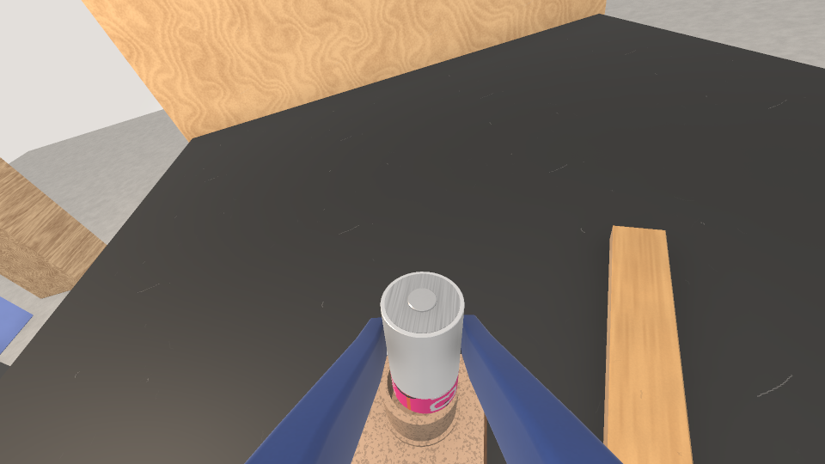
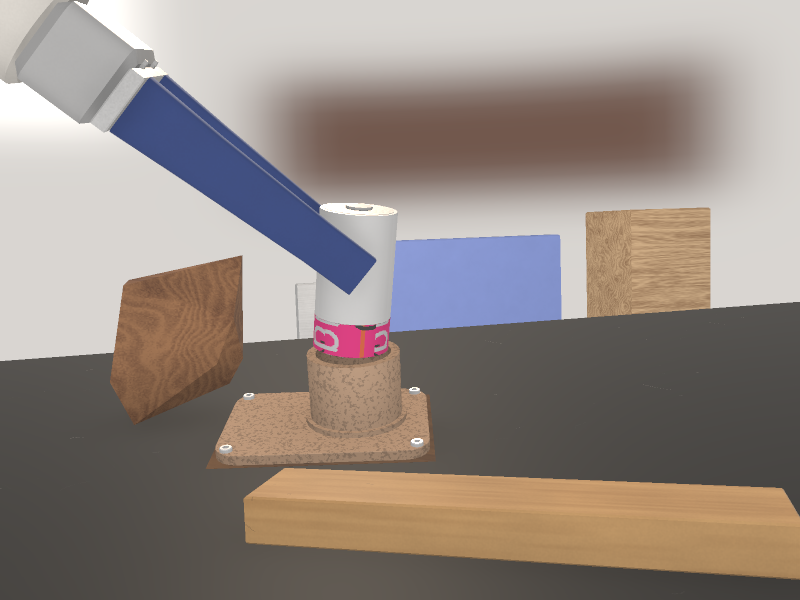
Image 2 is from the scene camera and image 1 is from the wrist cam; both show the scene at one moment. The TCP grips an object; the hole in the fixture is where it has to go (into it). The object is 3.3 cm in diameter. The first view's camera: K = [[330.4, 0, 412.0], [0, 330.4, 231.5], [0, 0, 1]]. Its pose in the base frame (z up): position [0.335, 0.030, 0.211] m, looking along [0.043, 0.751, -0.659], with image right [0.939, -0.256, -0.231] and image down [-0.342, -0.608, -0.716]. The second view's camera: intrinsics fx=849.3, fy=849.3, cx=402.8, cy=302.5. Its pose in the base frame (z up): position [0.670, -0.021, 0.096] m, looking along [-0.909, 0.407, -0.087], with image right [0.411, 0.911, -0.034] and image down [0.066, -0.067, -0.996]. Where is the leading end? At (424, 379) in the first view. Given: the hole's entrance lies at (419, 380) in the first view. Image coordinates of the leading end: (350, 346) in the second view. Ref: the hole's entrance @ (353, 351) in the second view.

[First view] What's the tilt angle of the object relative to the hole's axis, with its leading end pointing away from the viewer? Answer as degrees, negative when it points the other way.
-6
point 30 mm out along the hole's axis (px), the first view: (417, 353)
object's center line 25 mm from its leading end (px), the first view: (423, 352)
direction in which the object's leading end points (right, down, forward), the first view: [0.04, 0.79, 0.62]
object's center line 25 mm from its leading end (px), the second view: (353, 291)
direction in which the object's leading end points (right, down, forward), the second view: [-0.07, 0.96, 0.26]
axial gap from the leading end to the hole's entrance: 3.6 mm
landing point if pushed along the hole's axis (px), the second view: (351, 353)
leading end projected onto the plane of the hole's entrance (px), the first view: (425, 382)
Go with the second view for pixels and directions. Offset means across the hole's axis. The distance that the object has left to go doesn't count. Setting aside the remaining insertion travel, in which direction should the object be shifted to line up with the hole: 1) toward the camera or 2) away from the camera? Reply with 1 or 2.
2
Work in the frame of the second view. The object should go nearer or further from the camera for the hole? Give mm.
Further, 2.9 mm.
